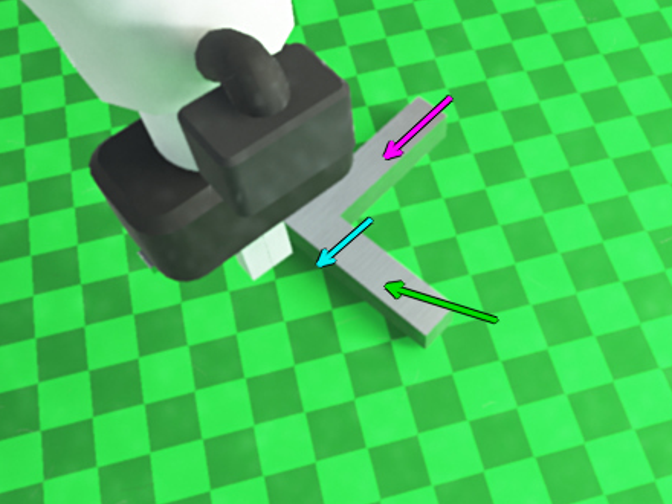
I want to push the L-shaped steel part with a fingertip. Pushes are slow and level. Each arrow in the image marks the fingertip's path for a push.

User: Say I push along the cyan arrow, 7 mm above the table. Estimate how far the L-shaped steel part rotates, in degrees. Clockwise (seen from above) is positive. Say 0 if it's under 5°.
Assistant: 0
